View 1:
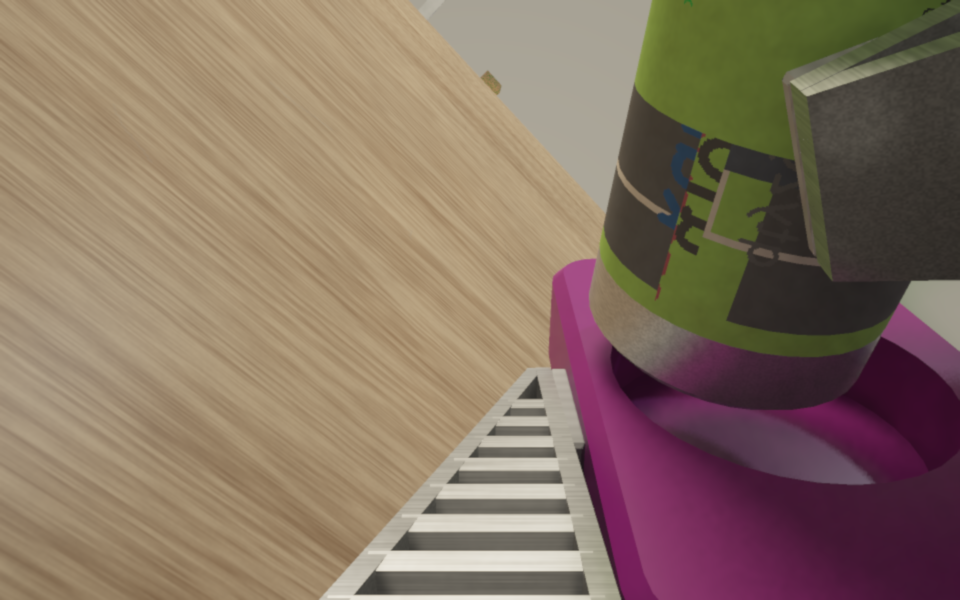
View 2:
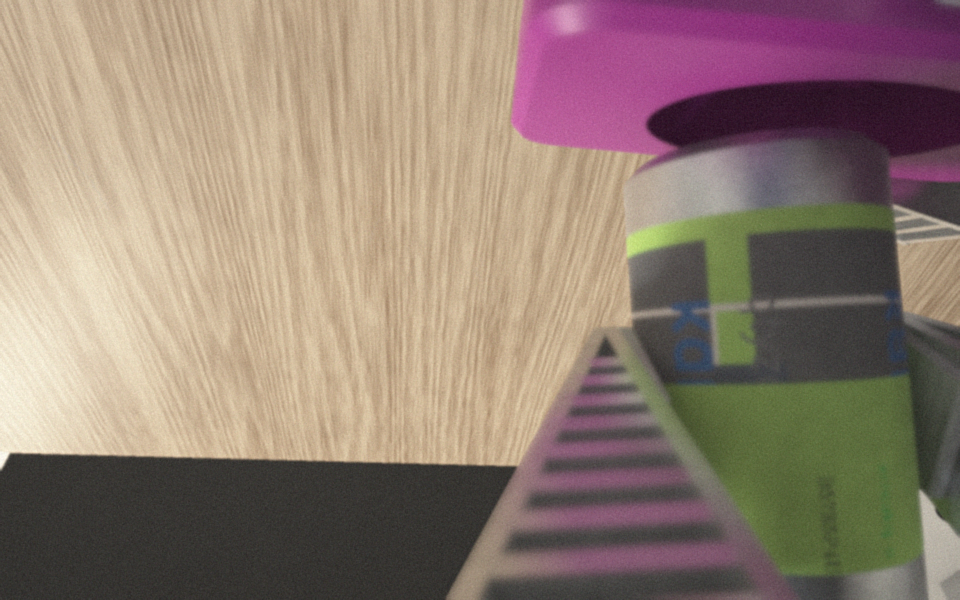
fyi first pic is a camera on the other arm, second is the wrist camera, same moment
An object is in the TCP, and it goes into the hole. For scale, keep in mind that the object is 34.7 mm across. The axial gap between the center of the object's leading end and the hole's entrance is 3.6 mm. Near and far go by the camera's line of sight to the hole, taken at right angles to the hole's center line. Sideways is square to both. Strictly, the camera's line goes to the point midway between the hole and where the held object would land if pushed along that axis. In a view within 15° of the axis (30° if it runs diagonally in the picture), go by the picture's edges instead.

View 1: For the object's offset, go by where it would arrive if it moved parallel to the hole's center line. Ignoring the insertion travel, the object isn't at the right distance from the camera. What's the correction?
Bring it closer to the camera.
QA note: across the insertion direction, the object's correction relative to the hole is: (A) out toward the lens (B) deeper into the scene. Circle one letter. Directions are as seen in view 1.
A
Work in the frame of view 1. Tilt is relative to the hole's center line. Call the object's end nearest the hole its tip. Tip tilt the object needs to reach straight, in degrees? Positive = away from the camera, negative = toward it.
-6°
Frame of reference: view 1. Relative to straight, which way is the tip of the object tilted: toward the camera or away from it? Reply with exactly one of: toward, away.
away
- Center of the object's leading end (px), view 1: [715, 328]
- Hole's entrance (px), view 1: [774, 372]
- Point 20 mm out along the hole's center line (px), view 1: [809, 225]
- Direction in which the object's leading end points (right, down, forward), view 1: [-0.08, 0.81, 0.58]
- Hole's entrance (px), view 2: [805, 129]
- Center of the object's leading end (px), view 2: [745, 162]
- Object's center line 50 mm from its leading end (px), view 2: [773, 517]
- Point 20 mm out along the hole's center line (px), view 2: [790, 279]
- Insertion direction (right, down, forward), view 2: [0.09, -1.00, -0.02]
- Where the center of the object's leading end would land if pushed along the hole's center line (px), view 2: [748, 137]
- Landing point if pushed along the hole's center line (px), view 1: [711, 351]
